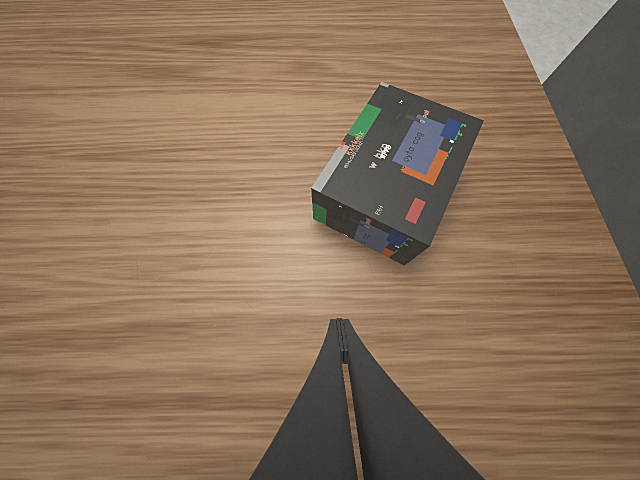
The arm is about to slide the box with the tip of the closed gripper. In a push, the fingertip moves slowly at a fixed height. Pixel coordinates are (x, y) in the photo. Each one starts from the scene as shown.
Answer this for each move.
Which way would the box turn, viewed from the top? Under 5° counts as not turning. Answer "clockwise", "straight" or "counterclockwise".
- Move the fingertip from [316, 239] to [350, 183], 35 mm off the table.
clockwise
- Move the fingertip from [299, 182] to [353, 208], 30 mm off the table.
counterclockwise
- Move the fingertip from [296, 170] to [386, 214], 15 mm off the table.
counterclockwise
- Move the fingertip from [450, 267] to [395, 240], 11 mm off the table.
clockwise
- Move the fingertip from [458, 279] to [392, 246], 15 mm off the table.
clockwise
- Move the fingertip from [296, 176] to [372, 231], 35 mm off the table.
counterclockwise
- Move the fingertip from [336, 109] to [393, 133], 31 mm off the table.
clockwise
